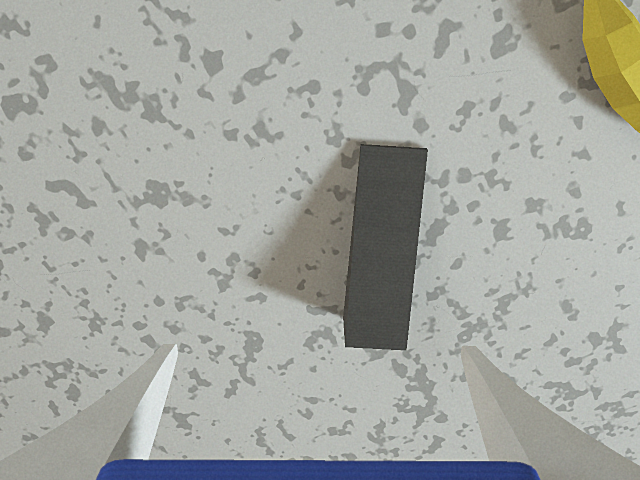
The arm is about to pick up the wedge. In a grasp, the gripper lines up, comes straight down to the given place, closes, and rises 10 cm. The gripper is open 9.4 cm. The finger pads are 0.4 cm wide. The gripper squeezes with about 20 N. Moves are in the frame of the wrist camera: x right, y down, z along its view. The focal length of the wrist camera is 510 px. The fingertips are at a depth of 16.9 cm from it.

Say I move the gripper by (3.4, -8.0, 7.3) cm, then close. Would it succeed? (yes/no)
no

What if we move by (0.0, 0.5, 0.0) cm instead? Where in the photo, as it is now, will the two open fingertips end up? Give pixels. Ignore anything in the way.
(177, 363) and (461, 365)

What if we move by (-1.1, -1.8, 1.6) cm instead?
(160, 289) and (420, 291)
